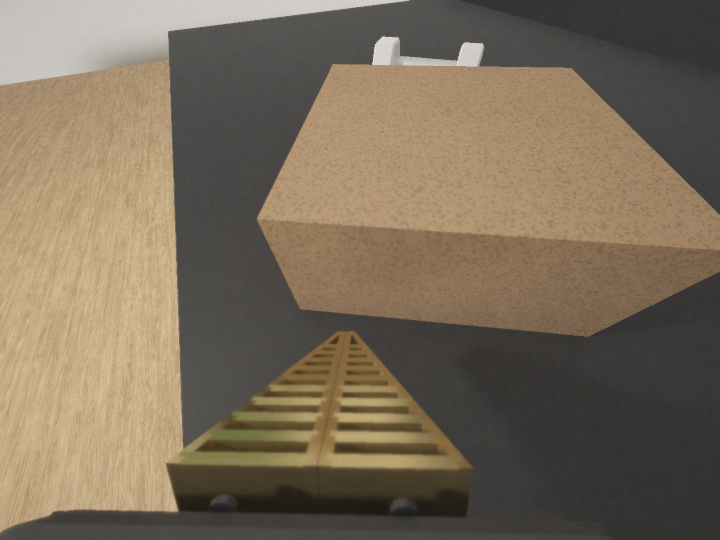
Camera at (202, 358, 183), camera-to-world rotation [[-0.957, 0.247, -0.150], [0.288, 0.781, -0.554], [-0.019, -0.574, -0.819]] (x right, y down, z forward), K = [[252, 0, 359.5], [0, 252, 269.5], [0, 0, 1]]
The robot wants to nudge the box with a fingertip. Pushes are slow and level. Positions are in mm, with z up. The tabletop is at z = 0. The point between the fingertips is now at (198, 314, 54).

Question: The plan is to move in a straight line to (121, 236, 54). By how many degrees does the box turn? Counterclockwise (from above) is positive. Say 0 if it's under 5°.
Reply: 0

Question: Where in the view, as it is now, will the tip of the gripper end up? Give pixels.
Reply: (420, 213)

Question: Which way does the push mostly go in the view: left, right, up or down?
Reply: up

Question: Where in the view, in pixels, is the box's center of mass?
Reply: (443, 181)

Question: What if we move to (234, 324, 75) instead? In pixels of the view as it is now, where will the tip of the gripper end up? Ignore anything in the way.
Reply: (266, 376)

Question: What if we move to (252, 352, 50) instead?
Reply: (246, 470)
